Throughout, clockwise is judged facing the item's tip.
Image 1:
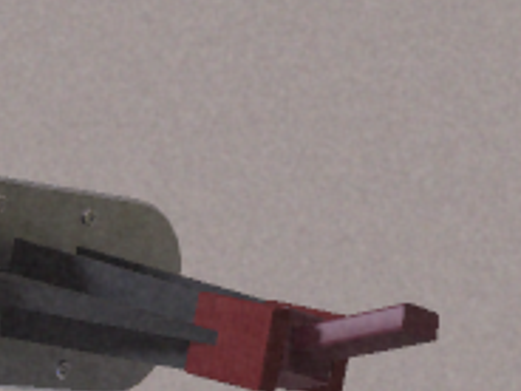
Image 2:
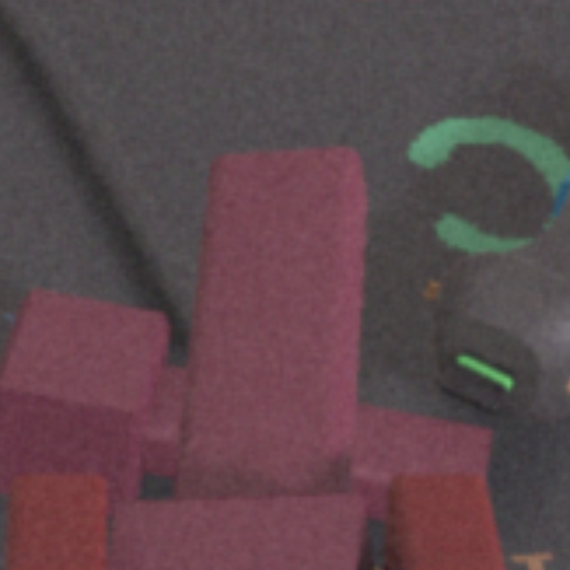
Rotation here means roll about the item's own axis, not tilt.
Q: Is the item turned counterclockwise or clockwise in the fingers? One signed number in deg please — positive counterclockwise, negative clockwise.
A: -11

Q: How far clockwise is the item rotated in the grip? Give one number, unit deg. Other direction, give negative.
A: 11
